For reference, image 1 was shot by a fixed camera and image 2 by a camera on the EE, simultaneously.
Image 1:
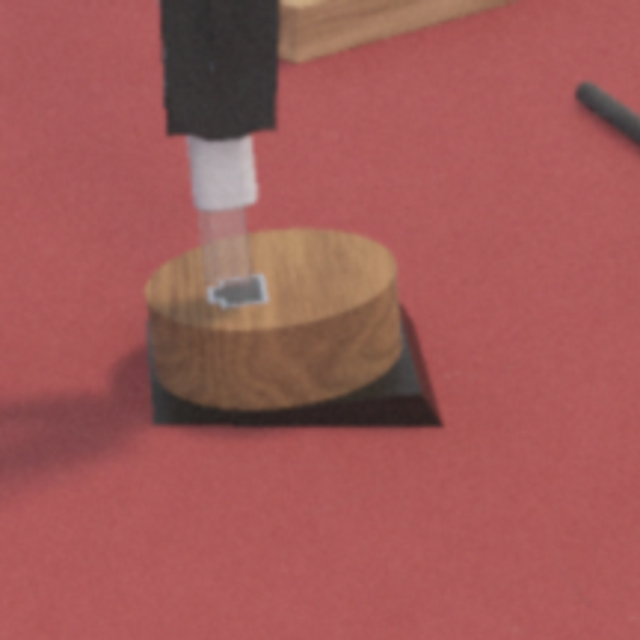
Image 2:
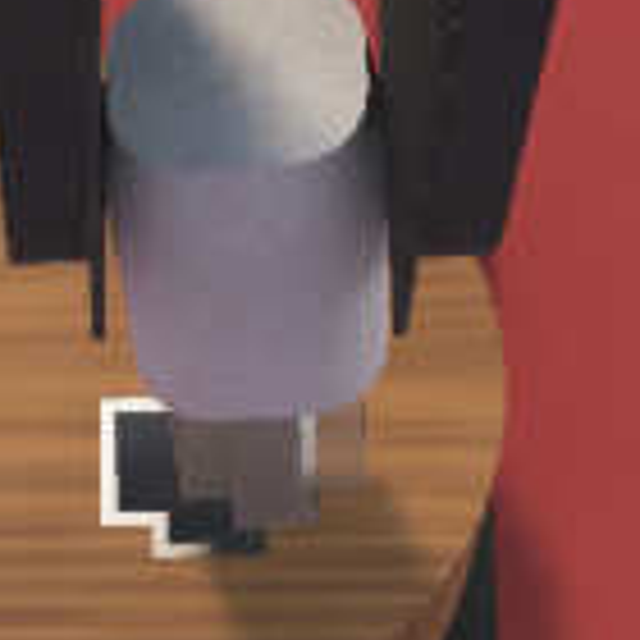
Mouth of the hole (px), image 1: [242, 291]
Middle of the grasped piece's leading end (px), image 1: [233, 277]
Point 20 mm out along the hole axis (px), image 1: [232, 192]
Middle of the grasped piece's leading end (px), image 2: [272, 448]
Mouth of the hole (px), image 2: [208, 460]
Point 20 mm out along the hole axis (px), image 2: [214, 300]
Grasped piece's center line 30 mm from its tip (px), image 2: [246, 182]
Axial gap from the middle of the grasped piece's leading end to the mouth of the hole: 4.7 mm
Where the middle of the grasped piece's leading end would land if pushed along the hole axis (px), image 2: [269, 481]
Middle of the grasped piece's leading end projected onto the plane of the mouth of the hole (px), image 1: [236, 300]
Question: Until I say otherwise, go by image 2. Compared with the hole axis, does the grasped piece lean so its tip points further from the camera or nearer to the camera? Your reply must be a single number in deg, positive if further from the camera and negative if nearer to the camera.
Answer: 0.6
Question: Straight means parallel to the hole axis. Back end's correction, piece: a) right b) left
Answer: a
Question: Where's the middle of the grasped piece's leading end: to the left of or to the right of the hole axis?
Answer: Right
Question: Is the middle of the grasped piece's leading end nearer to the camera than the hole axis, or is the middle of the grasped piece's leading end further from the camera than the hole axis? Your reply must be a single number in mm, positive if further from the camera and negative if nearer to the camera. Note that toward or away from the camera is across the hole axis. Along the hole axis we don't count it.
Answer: -1.2
